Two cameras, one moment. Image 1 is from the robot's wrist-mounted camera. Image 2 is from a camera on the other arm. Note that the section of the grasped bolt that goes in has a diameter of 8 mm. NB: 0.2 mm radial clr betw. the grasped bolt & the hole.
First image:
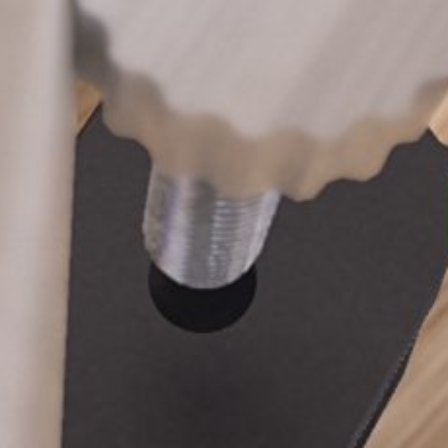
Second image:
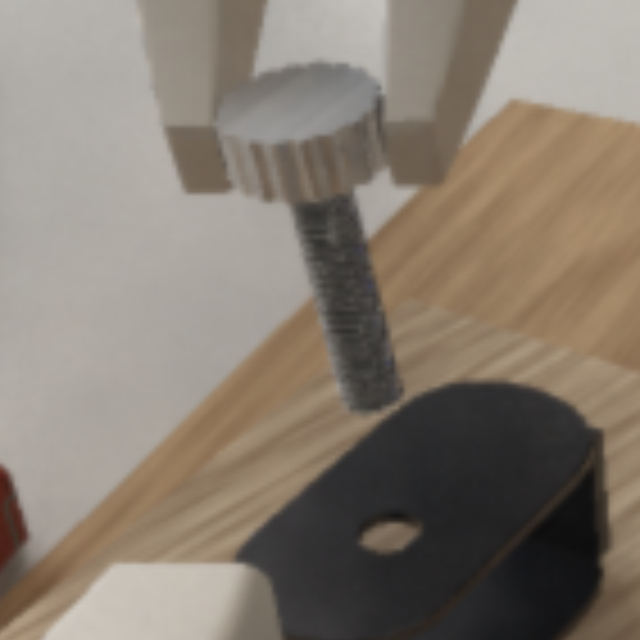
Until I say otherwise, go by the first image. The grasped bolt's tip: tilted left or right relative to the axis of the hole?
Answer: Left

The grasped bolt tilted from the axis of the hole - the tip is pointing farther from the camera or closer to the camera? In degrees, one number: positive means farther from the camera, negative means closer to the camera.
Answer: 0

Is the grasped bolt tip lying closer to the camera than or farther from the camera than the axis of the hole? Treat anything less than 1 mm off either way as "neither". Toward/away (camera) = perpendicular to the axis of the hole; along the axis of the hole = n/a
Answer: Closer

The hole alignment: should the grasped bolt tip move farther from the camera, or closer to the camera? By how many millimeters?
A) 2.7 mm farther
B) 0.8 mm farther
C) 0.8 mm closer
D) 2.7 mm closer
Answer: A
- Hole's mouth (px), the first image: (202, 278)
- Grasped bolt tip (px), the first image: (202, 231)
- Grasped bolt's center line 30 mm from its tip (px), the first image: (252, 47)
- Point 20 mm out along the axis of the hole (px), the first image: (203, 190)
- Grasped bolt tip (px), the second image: (373, 398)
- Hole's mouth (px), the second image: (389, 531)
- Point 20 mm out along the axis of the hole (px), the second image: (370, 409)
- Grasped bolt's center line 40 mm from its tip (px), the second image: (301, 118)
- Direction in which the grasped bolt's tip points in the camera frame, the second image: [0.08, 0.76, 0.65]
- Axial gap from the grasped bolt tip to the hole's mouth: 19.6 mm
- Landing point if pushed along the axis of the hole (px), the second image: (391, 518)
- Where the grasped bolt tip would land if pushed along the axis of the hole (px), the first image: (201, 313)
